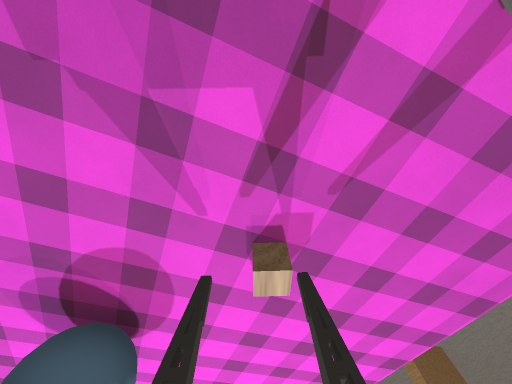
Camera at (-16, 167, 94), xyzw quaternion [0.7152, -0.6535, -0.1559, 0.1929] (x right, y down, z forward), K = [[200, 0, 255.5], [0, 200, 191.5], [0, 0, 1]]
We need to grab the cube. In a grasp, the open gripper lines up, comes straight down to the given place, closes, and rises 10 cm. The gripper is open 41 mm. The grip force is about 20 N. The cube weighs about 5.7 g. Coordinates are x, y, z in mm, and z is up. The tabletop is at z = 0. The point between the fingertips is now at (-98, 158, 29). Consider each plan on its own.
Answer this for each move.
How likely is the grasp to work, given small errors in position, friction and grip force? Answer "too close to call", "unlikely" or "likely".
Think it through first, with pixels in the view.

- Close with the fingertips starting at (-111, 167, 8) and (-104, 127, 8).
Open fingertips: (237, 261) and (305, 255)
Their height above the table: 8 mm
Way in: clear.
The fingers overlap it by 14 mm from their tips.
Width at the pads: 21 mm
Once gripped, the pads press on it about 5° from head-on.
Weight: about 5.7 g
Center of mass: (270, 268), 5 mm horizontally from the middle of where it's gripped
The pads can hold that.
Answer: likely

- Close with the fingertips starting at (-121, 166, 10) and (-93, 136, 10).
Open fingertips: (236, 275) and (292, 244)
Their height above the table: 10 mm
Way in: clear.
The fingers overlap it by 11 mm from their tips.
They meet a corner or a slope.
That's too steep for friction to hold.
Answer: unlikely

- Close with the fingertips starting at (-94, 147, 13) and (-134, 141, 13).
Open fingertips: (275, 247) and (274, 295)
Their height above the table: 13 mm
Way in: clear.
The fingers overlap it by 8 mm from their tips.
Width at the pads: 21 mm
Once gripped, the pads press on it head-on.
Weight: about 5.7 g
Center of mass: (270, 268), 2 mm horizontally from the middle of where it's gripped
The pads can hold that.
Answer: likely

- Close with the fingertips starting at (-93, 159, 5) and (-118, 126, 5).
Open fingertips: (253, 235) and (300, 267)
Their height above the table: 5 mm
Way in: clear.
The fingers overlap it by 17 mm from their tips.
They meet a corner or a slope.
That's too steep for friction to hold.
Answer: unlikely

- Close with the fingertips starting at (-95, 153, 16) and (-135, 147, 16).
Open fingertips: (264, 251) and (265, 299)
Their height above the table: 16 mm
Way in: clear.
The fingers overlap it by 6 mm from their tips.
Width at the pads: 21 mm
Once gripped, the pads press on it head-on.
Weight: about 5.7 g
Center of mass: (270, 268), 4 mm horizontally from the middle of where it's gripped
The pads can hold that.
Answer: likely
